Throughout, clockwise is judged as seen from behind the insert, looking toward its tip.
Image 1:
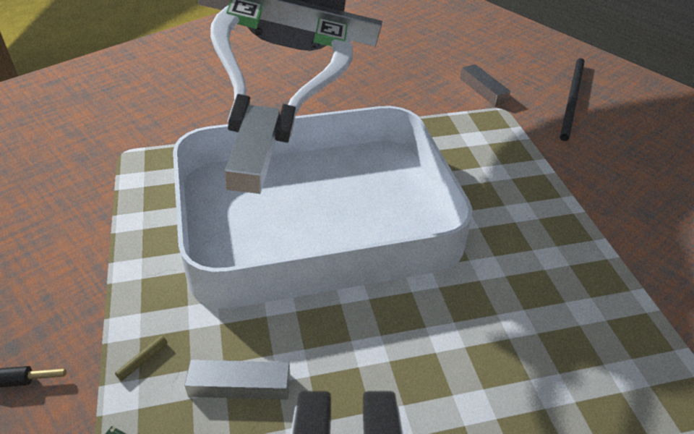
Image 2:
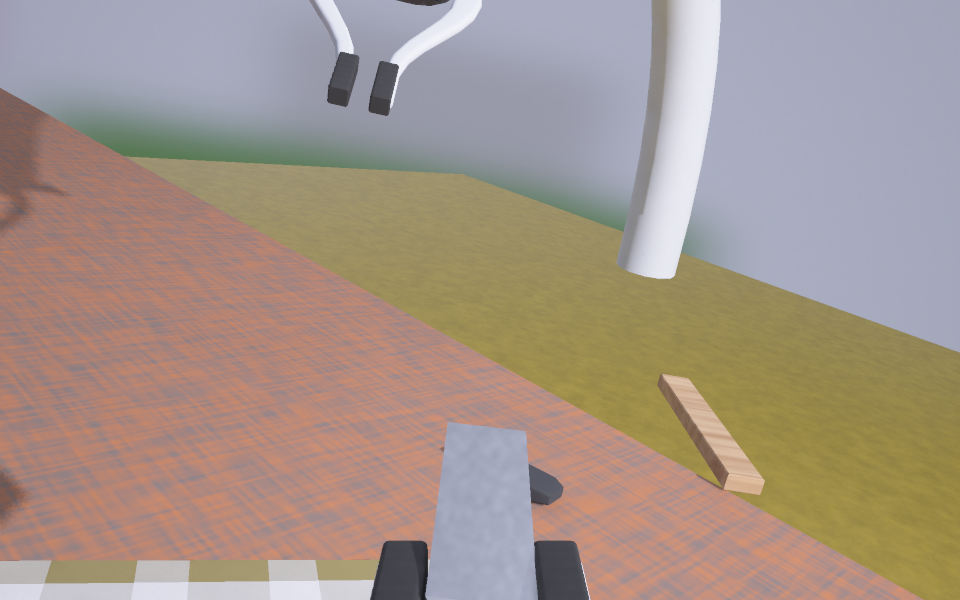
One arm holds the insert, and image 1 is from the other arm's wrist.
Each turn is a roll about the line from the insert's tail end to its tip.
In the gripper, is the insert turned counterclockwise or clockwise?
clockwise

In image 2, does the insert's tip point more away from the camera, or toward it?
away

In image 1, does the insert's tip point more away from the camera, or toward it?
toward

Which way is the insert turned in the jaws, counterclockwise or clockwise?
clockwise
